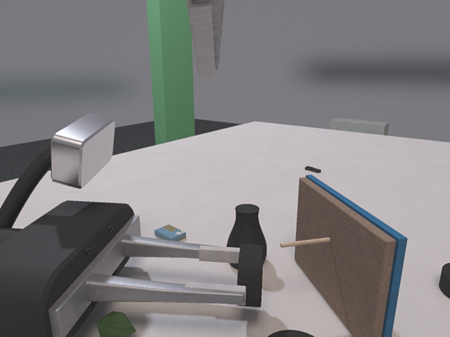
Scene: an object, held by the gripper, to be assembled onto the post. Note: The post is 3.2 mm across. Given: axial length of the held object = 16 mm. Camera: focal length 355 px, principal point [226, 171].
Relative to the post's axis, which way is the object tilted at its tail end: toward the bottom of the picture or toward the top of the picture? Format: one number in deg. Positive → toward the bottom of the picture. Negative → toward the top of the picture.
-10.9
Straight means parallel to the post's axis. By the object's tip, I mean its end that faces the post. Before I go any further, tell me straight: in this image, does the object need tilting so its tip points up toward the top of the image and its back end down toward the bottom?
Yes
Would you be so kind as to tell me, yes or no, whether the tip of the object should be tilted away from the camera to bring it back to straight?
Yes
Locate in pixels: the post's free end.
[280, 245]
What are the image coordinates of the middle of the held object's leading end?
[262, 275]
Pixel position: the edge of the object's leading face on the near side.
[262, 275]
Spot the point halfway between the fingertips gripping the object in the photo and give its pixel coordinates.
[247, 274]
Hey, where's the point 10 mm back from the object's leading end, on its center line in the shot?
[248, 274]
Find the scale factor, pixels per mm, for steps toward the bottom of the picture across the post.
1.4
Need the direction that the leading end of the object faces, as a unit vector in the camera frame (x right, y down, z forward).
[0.99, 0.04, -0.11]
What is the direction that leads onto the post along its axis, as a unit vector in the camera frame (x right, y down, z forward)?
[0.98, -0.07, 0.21]
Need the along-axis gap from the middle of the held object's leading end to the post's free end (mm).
15.8
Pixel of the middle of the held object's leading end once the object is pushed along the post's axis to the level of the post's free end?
[283, 272]
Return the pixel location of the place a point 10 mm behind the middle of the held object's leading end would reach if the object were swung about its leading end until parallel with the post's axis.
[248, 277]
